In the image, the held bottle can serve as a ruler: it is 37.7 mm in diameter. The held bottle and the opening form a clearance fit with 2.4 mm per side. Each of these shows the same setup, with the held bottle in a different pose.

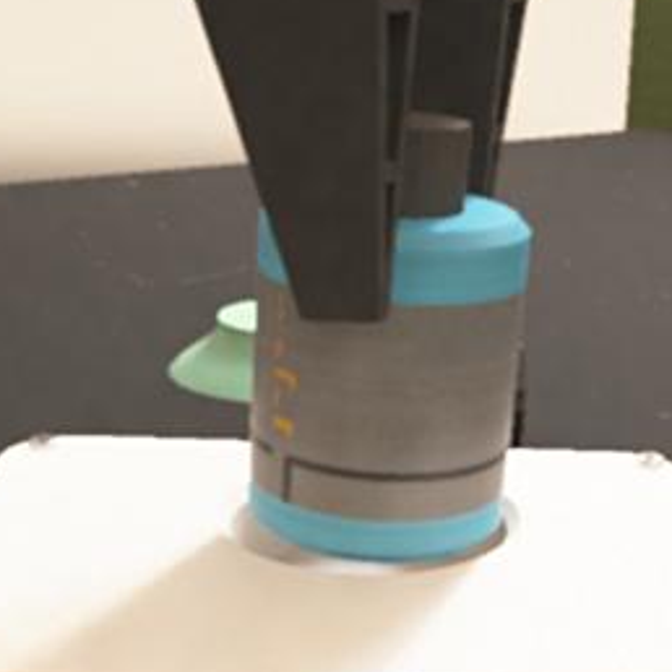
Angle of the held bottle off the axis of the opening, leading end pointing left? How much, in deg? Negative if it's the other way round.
3
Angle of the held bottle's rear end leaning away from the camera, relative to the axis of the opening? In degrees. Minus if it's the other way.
-1
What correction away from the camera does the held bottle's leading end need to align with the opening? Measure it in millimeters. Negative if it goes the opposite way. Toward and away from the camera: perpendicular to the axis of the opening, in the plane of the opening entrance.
5.4
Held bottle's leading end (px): [374, 516]
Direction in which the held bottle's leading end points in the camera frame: [-0.08, 0.95, 0.29]

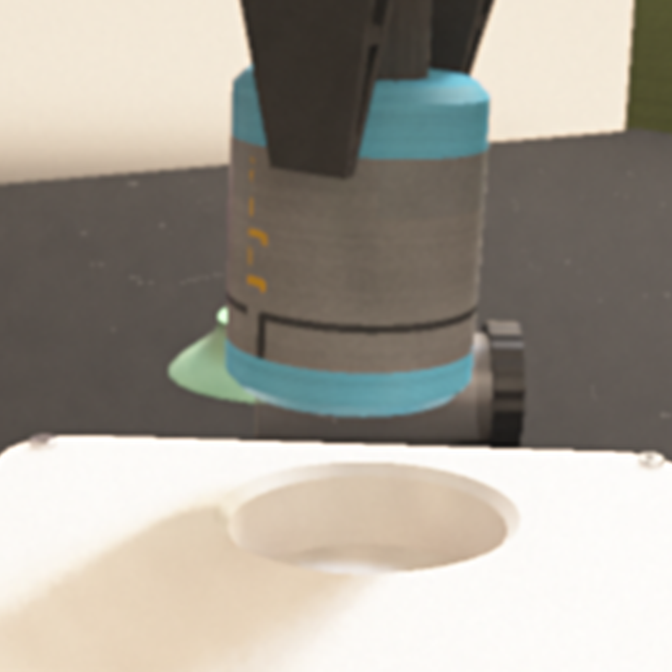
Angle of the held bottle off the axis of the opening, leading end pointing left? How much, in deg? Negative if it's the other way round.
2
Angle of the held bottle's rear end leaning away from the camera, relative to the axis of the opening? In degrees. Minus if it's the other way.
-1
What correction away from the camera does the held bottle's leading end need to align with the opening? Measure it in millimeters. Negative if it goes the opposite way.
-8.8
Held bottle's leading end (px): [348, 381]
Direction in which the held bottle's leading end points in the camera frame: [-0.07, 0.95, 0.30]
